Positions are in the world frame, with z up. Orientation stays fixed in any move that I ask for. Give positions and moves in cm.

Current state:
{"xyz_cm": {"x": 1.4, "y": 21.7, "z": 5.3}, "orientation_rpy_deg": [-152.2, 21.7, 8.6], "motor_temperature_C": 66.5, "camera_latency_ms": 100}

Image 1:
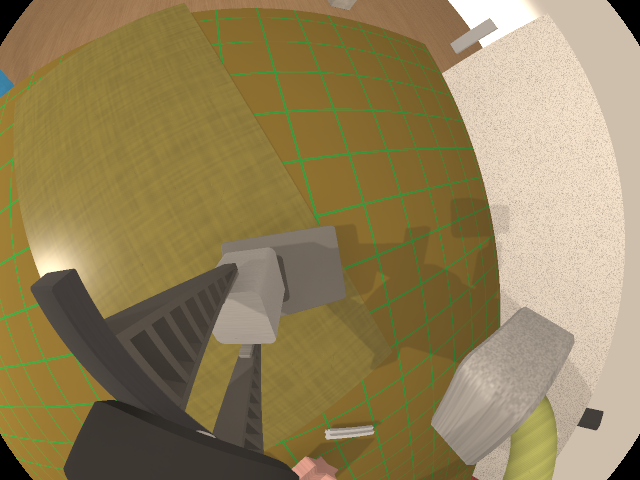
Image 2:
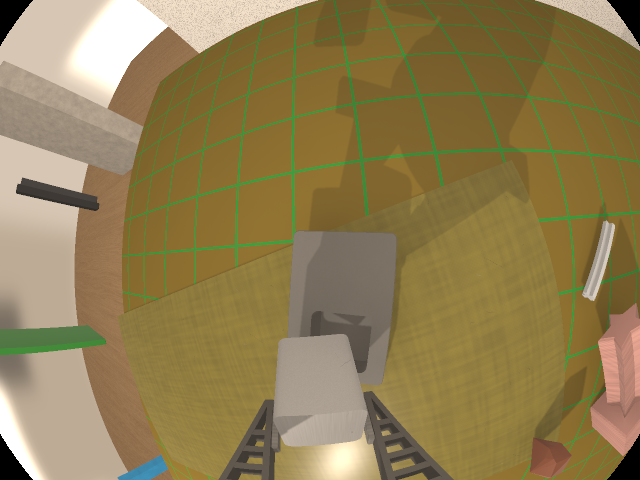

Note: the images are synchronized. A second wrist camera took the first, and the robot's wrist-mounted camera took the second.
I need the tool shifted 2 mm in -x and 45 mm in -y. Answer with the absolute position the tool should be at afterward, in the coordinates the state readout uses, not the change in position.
{"x": 1.2, "y": 17.2, "z": 5.3}
